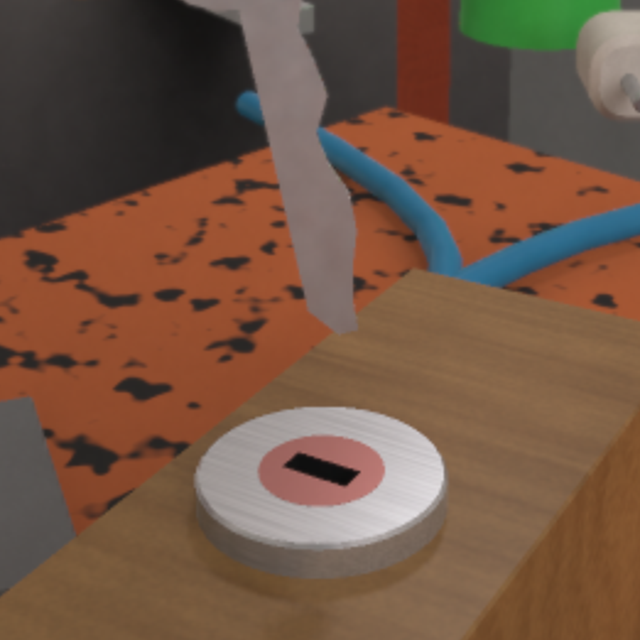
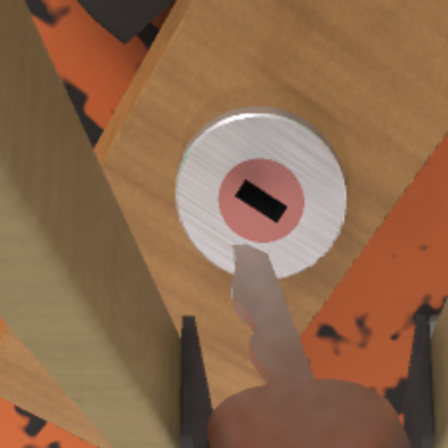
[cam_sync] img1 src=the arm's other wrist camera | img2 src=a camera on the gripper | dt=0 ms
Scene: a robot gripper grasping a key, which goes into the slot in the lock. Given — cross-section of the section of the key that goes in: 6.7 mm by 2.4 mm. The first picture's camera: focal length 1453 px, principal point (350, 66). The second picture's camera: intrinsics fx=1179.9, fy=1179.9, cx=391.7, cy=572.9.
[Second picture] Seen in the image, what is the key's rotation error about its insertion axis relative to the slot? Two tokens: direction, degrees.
anticlockwise 34
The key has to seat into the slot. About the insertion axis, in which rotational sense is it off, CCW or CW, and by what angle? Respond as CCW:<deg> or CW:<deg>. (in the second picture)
CCW:34
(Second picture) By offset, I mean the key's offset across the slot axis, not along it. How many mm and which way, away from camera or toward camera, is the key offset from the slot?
2.1 mm away from the camera.
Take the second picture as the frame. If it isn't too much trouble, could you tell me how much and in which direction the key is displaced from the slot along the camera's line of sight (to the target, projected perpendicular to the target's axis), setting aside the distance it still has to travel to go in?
2.1 mm away from the camera
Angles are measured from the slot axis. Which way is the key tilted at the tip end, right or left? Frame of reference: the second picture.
Left
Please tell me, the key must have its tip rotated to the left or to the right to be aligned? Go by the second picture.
To the right.
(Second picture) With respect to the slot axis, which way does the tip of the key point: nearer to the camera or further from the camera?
Nearer
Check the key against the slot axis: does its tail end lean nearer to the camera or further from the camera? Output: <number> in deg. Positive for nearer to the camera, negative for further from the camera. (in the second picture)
-6
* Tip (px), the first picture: (347, 327)
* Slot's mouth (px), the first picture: (321, 469)
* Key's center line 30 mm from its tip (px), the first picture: (281, 33)
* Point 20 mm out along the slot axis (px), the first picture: (318, 287)
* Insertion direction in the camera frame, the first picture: [0.01, 0.96, 0.29]
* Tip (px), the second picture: (239, 252)
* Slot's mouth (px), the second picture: (261, 201)
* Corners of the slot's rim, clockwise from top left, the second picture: (245, 178), (288, 206), (277, 223), (234, 196)
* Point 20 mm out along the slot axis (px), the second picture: (259, 255)
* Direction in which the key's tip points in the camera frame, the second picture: [-0.26, -0.69, 0.67]
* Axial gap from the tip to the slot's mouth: 14.6 mm
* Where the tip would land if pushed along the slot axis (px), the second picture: (242, 213)
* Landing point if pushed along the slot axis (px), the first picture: (348, 458)
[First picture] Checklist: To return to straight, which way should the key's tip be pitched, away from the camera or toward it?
The tip should be pitched 7° away from the camera.
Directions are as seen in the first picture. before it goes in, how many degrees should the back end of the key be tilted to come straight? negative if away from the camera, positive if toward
+7°
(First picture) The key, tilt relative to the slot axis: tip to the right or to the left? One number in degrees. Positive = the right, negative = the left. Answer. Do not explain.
12
